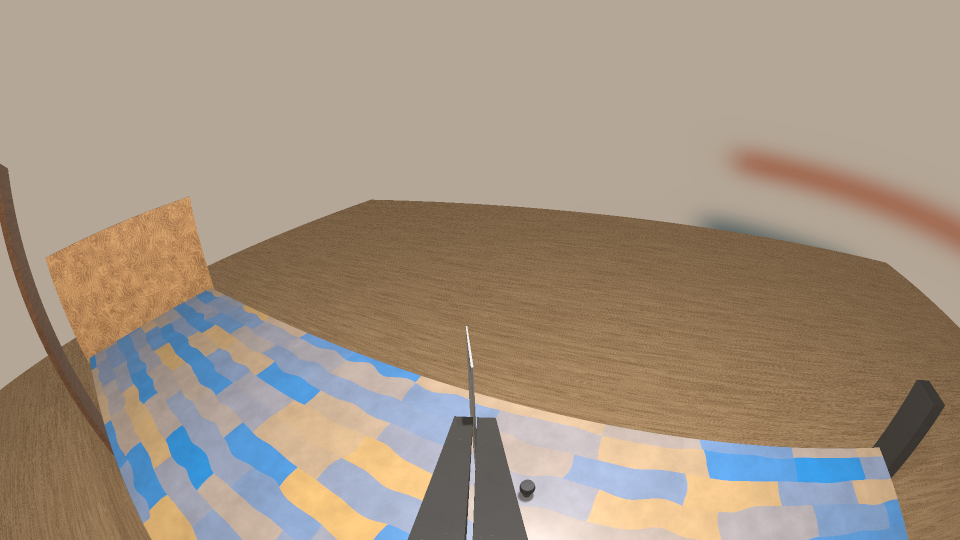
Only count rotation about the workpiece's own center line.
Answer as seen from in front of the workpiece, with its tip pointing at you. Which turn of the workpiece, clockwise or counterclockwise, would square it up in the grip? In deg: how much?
Counterclockwise, 4.4°

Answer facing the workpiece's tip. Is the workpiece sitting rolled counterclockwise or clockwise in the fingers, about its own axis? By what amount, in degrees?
Clockwise, 4.4°
